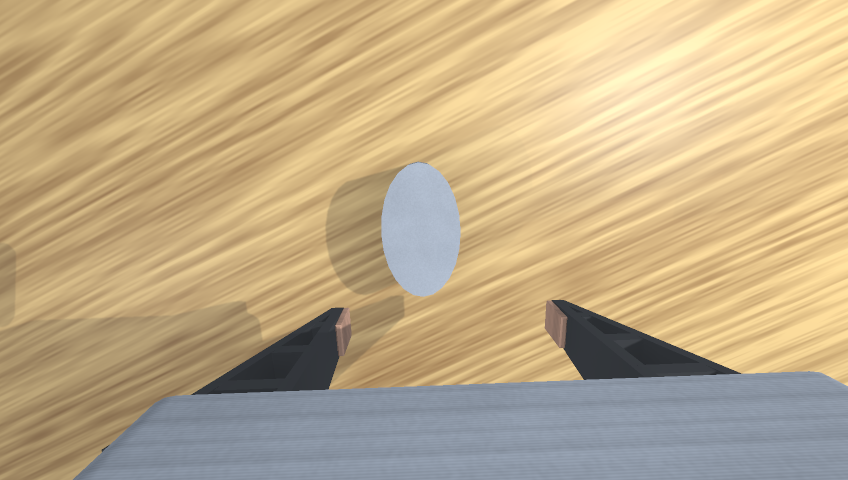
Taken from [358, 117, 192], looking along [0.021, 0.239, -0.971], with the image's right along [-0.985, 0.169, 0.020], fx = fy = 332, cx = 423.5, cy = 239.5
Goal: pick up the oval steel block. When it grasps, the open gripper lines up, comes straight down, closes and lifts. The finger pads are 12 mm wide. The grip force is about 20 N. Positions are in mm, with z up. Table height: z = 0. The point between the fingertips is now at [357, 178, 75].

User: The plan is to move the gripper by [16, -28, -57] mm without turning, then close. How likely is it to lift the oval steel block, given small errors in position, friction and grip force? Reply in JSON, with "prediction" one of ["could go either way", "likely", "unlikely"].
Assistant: {"prediction": "likely"}
